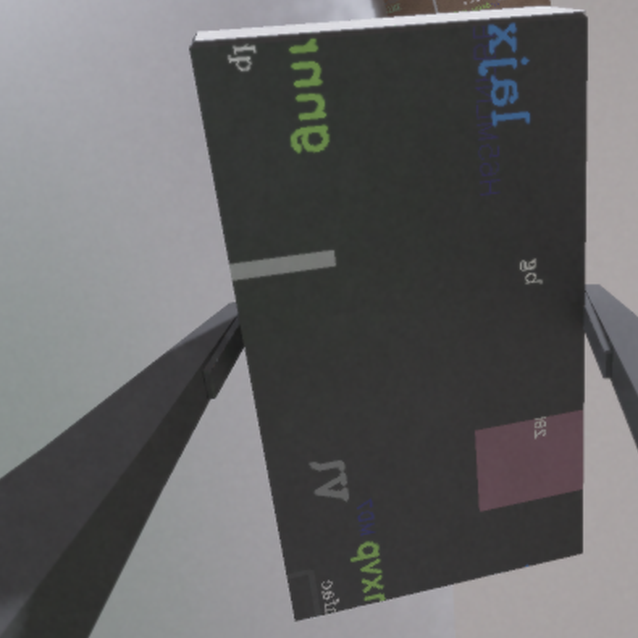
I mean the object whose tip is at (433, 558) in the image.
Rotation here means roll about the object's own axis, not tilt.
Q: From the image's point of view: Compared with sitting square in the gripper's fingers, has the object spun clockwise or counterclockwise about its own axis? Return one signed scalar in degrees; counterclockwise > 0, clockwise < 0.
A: 14
